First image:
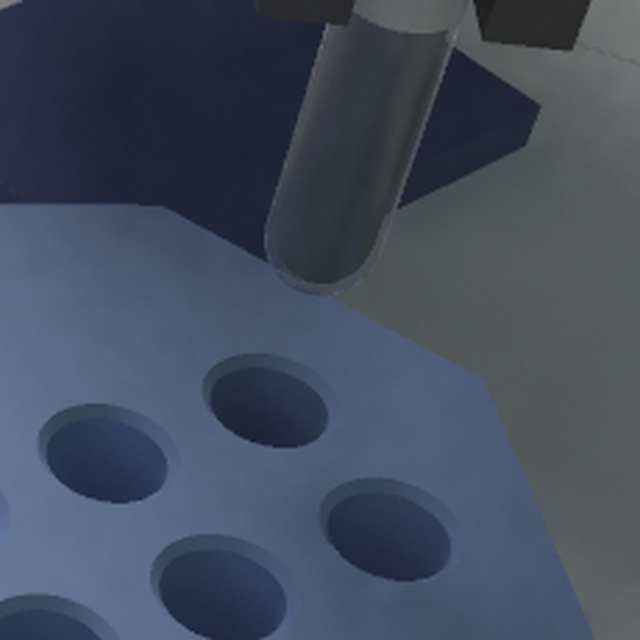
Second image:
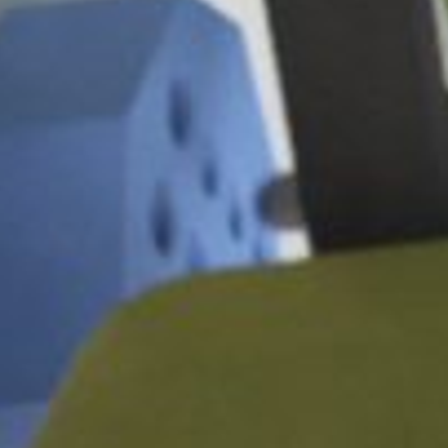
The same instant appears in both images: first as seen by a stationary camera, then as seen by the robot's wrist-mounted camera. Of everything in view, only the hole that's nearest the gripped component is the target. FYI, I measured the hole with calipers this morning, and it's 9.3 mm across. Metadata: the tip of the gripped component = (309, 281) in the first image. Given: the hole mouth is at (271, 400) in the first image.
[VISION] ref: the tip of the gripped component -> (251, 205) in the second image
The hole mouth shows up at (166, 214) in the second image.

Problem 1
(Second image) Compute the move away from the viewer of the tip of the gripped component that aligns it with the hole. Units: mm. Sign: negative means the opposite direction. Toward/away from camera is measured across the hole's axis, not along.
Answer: 0.2
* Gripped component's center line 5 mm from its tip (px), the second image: (288, 201)
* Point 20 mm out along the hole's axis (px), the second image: (315, 197)
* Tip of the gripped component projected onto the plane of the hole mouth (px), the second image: (165, 215)
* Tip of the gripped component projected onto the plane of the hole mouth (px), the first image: (271, 397)
